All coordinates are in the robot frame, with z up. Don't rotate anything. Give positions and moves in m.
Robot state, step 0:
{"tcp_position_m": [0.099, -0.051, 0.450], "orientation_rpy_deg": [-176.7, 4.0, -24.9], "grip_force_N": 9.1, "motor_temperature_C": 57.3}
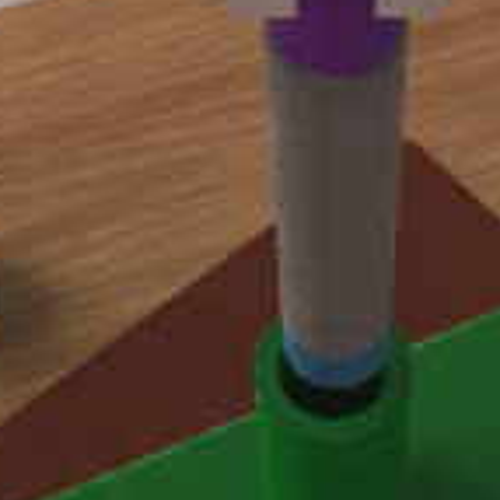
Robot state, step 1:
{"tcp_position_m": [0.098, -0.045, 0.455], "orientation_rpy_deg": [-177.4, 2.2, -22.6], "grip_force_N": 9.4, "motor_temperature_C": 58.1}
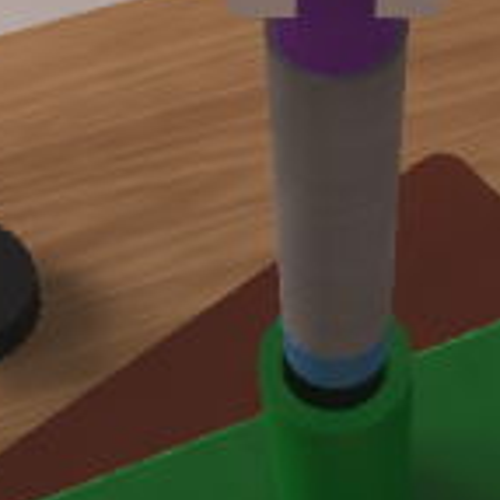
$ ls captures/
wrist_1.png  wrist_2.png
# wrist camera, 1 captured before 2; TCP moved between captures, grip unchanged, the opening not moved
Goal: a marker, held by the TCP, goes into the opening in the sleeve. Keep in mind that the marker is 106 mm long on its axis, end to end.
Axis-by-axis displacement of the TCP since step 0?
[-0.001, 0.006, 0.005]
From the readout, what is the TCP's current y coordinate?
-0.045 m
